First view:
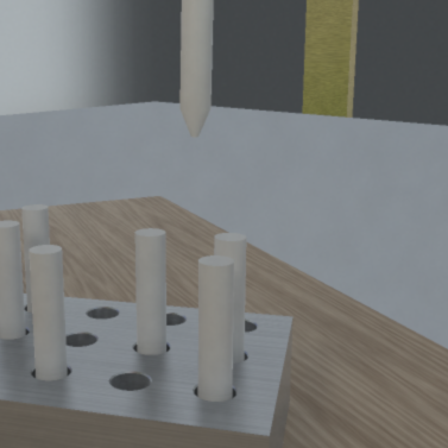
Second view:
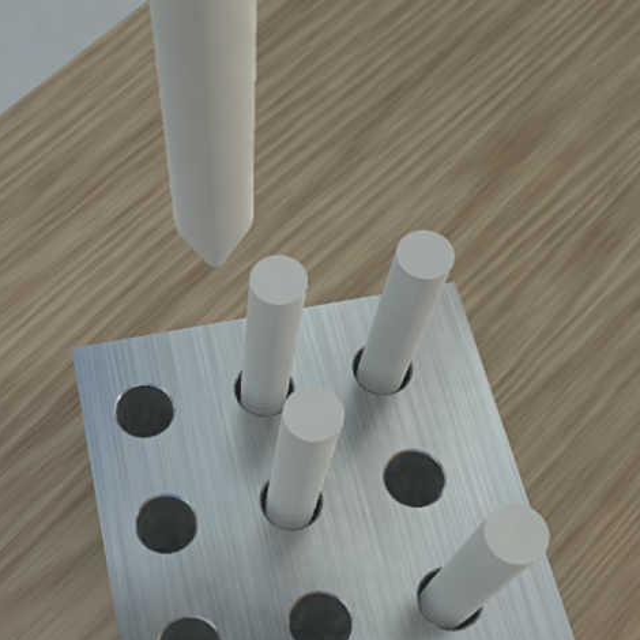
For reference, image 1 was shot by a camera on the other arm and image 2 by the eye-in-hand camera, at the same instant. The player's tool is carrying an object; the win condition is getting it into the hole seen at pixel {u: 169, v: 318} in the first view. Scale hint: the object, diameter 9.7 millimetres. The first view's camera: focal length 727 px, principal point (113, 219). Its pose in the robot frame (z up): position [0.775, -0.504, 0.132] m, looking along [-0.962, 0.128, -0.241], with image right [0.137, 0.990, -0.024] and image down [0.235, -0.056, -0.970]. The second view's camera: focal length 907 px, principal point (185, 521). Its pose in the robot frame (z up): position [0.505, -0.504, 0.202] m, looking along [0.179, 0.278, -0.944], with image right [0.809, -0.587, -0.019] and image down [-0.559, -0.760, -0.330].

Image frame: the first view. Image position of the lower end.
(194, 136)
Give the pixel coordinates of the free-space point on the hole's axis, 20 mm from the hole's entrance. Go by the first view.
(168, 265)
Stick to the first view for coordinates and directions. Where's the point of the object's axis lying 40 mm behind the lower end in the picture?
(197, 6)
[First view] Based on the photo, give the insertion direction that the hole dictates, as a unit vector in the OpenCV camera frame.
[0.02, 0.97, 0.24]
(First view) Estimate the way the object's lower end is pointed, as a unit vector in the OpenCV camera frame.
[0.00, 0.98, 0.21]
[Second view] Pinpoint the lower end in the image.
(215, 258)
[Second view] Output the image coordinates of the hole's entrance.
(166, 523)
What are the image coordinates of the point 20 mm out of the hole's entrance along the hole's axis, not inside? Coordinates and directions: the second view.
(161, 486)
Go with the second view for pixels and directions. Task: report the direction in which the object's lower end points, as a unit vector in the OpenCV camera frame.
[0.06, 0.33, 0.94]
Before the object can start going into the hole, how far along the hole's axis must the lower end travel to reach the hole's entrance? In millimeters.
67.5 mm
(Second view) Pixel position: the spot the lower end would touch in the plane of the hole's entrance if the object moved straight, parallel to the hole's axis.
(211, 460)
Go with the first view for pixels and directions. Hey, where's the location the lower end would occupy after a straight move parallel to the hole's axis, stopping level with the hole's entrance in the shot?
(194, 334)
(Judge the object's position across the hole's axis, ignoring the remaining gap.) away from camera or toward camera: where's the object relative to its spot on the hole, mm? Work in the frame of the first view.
toward camera, 13.6 mm
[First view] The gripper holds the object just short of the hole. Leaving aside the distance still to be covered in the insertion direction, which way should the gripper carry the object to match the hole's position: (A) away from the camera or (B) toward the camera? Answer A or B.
A
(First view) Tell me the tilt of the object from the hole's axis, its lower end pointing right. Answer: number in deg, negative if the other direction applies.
-1
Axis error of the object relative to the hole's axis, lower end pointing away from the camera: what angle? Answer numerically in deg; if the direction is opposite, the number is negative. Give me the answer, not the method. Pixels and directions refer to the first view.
-2
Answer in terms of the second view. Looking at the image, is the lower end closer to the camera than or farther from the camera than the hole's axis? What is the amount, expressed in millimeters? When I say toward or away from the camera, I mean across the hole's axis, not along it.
farther, 13.0 mm
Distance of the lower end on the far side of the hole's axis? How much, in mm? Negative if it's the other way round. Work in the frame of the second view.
13.0
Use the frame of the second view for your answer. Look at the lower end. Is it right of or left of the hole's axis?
right
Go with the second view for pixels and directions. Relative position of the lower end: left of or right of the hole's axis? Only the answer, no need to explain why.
right
